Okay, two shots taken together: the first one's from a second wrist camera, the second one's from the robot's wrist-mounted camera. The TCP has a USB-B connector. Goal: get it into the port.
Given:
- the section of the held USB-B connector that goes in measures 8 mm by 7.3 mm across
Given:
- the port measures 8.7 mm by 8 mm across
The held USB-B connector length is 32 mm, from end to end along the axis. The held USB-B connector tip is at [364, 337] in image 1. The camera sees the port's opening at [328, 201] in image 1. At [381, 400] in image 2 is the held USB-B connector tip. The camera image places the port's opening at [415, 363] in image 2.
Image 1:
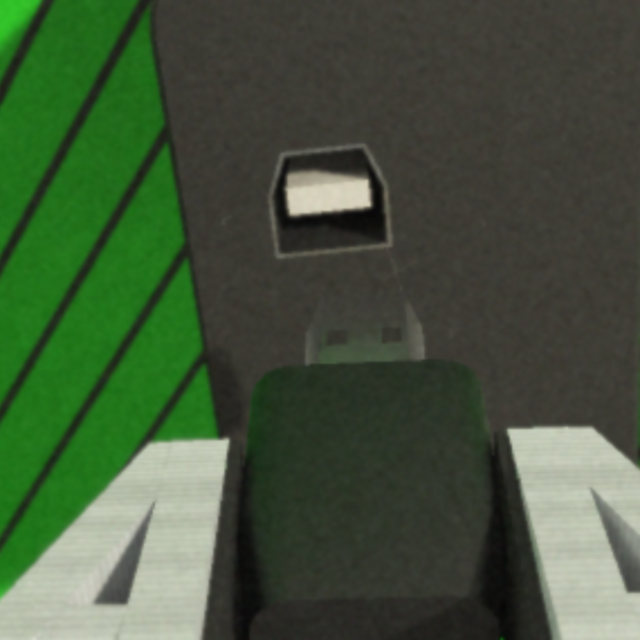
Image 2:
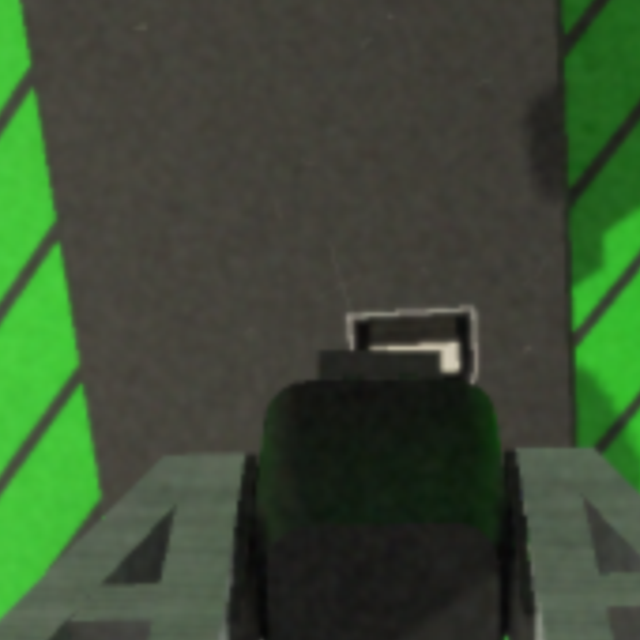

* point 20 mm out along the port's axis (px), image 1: [326, 311]
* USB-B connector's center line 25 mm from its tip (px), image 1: [371, 581]
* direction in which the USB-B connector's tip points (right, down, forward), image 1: [0.06, -0.61, 0.79]
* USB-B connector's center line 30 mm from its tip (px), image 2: [383, 599]
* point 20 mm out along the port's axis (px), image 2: [420, 494]
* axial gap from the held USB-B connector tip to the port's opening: 15 mm
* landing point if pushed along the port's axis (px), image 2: [380, 308]
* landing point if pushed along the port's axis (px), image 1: [361, 253]

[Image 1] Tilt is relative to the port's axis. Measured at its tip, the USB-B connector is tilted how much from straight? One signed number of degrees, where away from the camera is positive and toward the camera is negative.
-5°

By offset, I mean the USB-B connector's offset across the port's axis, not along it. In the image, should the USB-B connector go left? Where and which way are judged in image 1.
Yes

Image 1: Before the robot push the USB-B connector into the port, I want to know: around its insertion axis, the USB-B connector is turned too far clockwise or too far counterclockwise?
Too far clockwise

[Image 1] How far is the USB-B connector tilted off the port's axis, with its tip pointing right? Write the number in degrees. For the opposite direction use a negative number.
0

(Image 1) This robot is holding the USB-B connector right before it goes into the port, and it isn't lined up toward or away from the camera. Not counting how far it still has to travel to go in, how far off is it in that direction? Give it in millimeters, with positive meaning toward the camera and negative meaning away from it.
-4 mm

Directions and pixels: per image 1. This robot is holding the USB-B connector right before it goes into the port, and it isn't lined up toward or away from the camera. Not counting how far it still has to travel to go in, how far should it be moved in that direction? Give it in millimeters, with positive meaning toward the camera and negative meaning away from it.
+4 mm
